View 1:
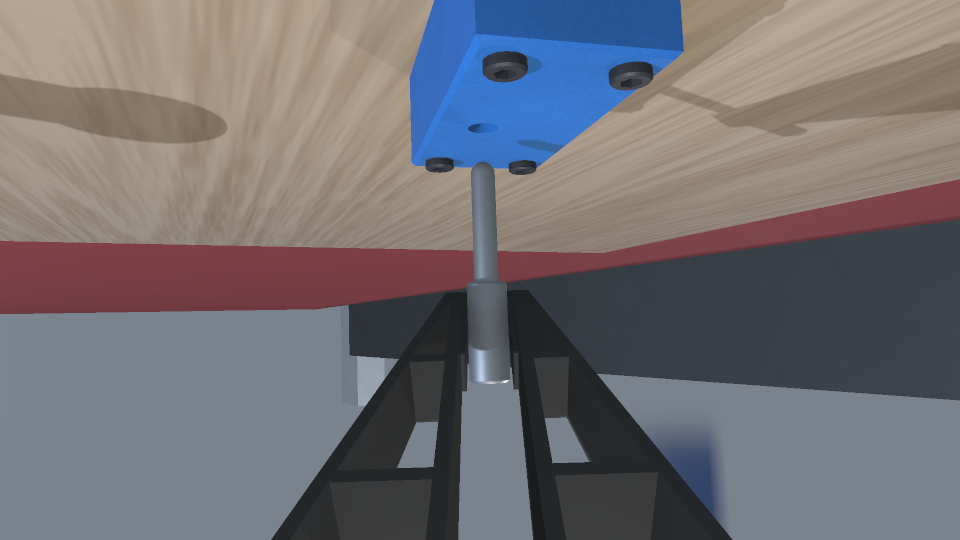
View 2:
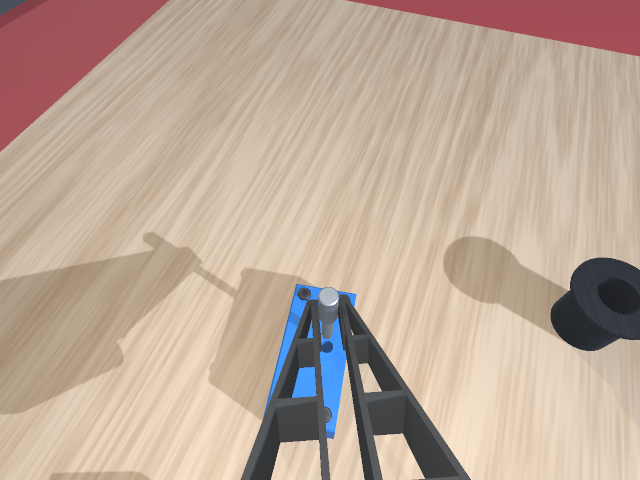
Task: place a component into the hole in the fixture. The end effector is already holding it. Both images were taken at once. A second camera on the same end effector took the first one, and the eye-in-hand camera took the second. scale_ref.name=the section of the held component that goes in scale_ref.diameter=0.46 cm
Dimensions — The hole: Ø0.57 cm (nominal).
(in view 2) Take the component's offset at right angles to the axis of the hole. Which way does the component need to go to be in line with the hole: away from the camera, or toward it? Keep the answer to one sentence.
It needs to go toward the camera.
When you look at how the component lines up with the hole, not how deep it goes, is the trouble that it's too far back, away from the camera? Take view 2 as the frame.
Yes
